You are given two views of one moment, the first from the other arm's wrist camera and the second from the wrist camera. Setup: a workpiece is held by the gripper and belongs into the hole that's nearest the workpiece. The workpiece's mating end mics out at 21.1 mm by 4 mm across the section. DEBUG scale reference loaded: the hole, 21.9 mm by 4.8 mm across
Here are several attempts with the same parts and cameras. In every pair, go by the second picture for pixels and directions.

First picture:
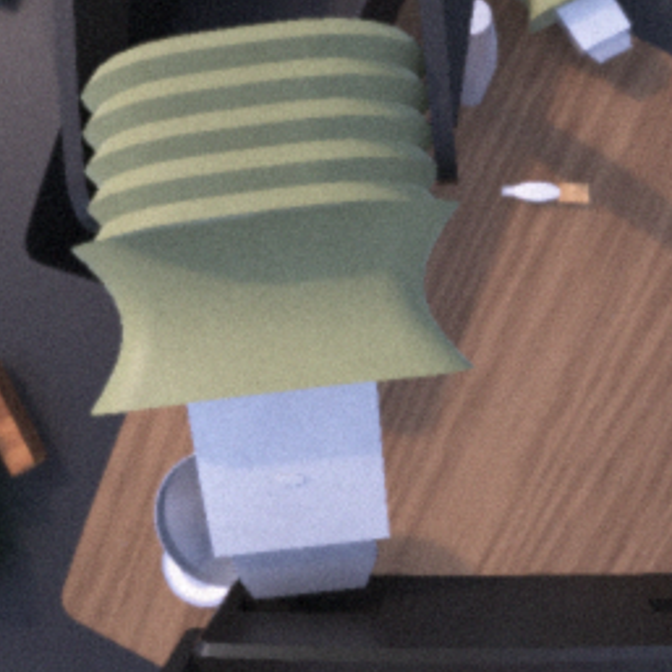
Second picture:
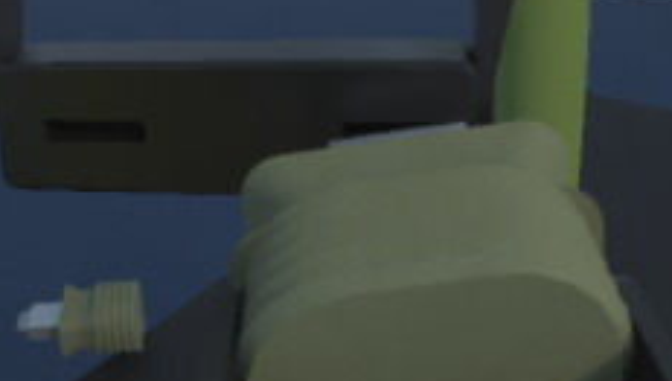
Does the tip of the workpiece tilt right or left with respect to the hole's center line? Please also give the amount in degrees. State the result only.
left, 6 degrees
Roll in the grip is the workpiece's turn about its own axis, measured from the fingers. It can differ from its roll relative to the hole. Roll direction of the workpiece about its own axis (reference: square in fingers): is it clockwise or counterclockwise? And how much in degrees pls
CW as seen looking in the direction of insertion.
counterclockwise, 7 degrees
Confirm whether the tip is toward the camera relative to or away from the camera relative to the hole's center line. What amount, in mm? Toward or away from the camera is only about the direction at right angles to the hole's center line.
toward, 0.2 mm
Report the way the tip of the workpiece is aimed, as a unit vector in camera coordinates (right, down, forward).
[0.03, -0.39, 0.92]

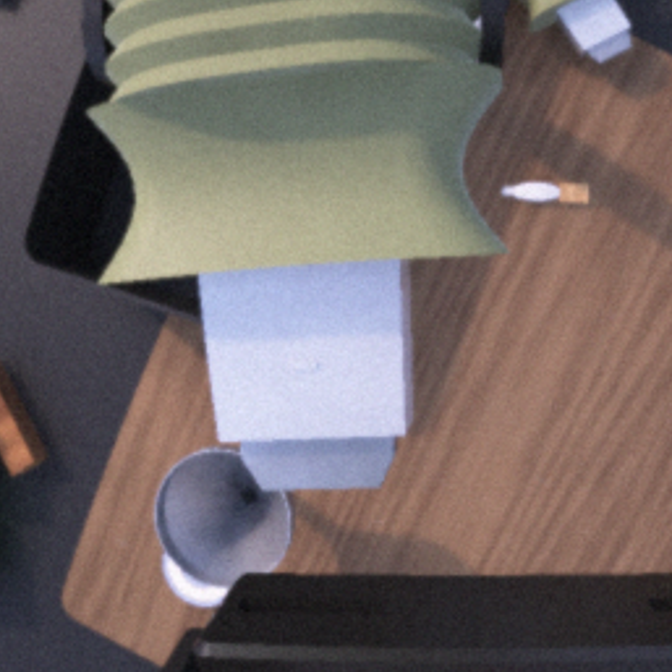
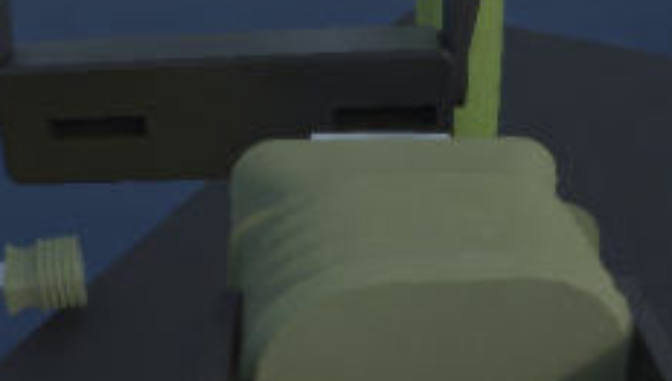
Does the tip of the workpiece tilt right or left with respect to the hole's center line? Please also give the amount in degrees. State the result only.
left, 2 degrees
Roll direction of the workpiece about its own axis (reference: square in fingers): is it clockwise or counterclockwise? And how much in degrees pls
clockwise, 3 degrees
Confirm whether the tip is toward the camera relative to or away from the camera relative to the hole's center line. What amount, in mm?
toward, 4.2 mm
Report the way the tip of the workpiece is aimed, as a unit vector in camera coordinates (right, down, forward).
[-0.04, -0.38, 0.92]

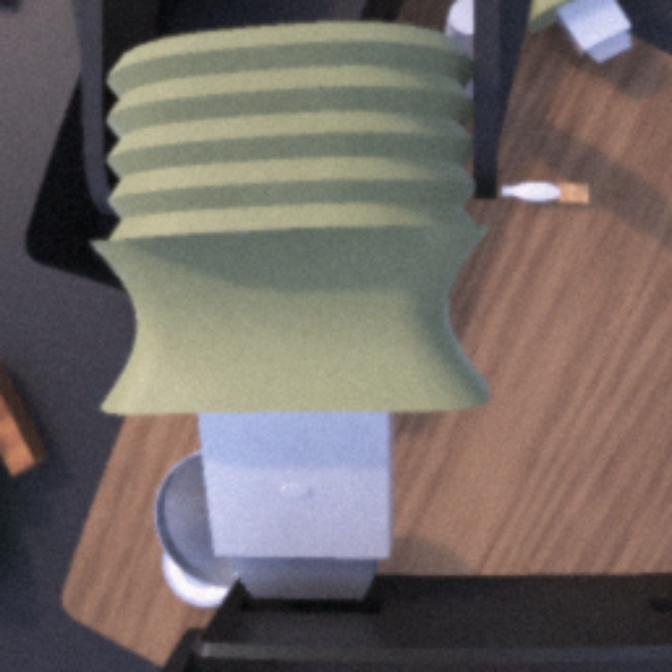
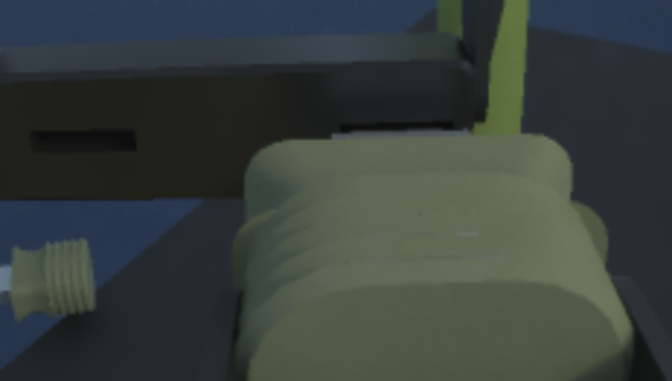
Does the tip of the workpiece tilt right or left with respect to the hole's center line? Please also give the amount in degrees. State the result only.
0 degrees
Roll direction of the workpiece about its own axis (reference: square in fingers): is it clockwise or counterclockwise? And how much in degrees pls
0 degrees
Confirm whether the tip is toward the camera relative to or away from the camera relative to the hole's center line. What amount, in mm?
0.0 mm
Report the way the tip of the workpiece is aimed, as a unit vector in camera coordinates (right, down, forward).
[0.03, -0.39, 0.92]

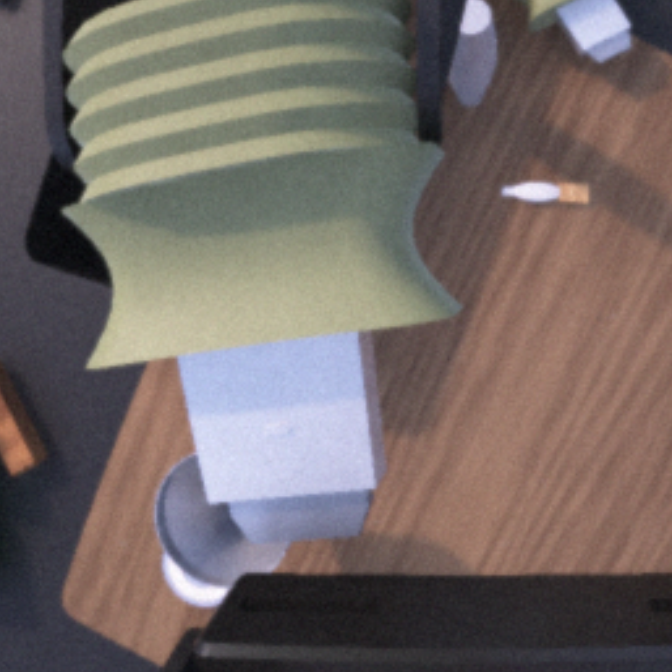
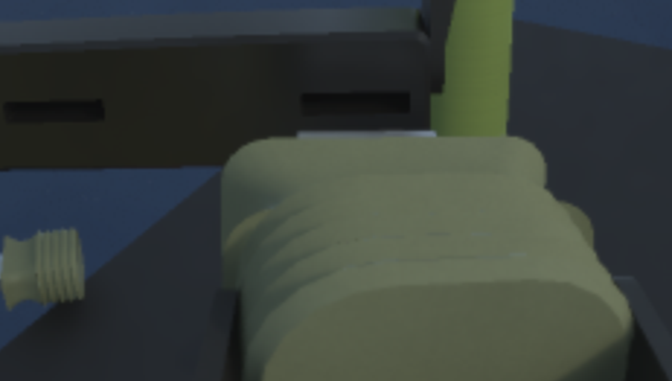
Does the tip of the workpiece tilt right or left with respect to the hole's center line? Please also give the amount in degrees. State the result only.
left, 7 degrees
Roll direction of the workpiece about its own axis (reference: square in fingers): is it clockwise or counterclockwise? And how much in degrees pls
clockwise, 4 degrees
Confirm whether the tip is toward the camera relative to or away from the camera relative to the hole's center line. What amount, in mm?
away, 3.1 mm
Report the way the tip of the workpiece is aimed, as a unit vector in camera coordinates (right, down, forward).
[-0.08, -0.39, 0.92]

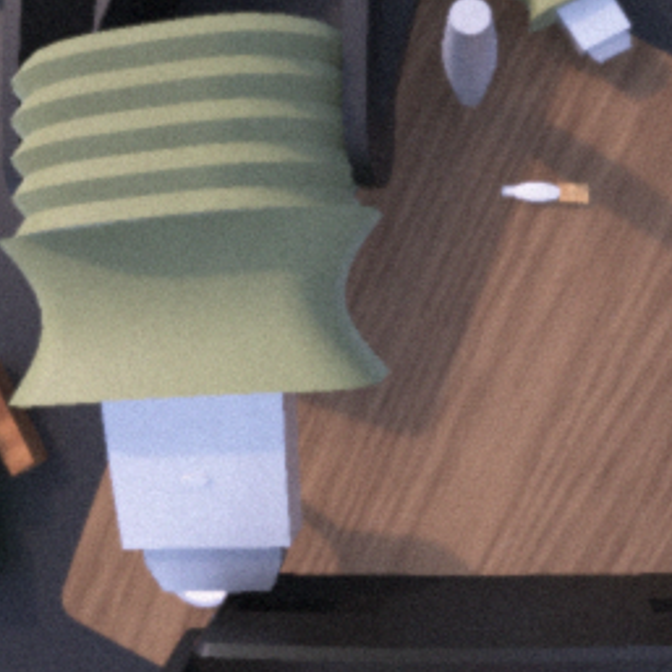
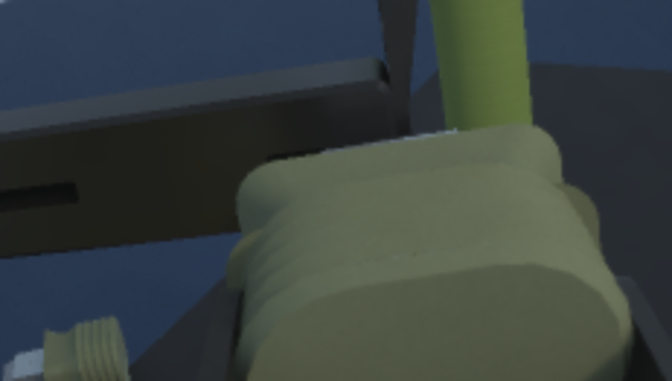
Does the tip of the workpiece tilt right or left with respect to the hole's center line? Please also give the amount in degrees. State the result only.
left, 2 degrees
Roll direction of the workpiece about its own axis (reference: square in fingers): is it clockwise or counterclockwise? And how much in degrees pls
counterclockwise, 8 degrees
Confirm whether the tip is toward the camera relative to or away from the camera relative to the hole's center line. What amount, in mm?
toward, 3.2 mm
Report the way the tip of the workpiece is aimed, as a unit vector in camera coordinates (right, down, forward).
[0.01, -0.36, 0.93]
